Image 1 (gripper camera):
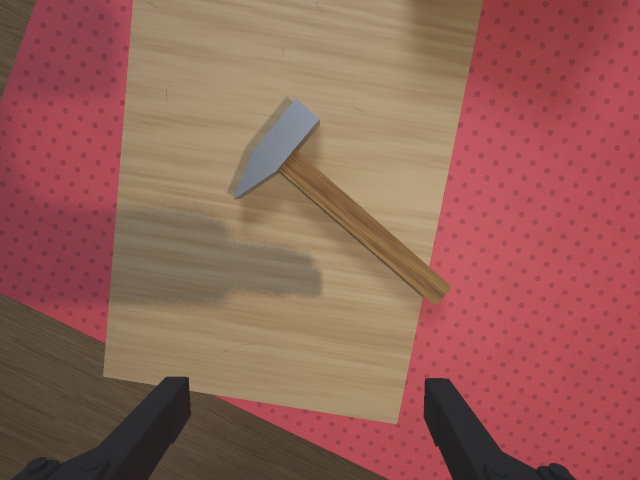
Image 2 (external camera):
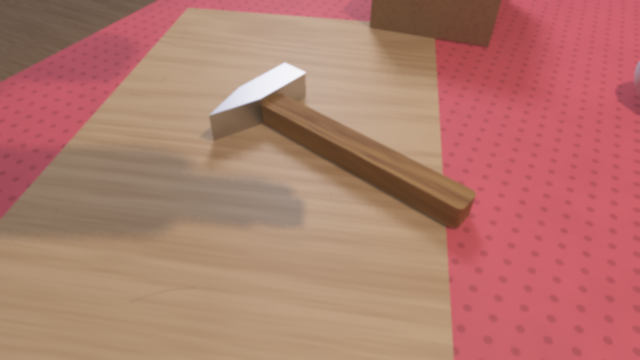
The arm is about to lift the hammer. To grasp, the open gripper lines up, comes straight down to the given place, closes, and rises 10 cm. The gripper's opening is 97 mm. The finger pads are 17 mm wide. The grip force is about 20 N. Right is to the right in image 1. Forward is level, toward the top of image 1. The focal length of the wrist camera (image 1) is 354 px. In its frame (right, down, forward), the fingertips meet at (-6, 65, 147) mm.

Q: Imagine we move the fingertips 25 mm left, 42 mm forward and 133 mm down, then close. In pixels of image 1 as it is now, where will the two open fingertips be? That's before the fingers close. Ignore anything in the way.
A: (222, 247) and (347, 247)

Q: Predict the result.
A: A finger hits the hammer on the way in.

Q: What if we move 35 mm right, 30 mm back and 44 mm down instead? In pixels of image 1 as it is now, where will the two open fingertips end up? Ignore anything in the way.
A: (287, 401) and (465, 402)

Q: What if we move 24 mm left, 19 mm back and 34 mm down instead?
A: (170, 392) and (357, 393)
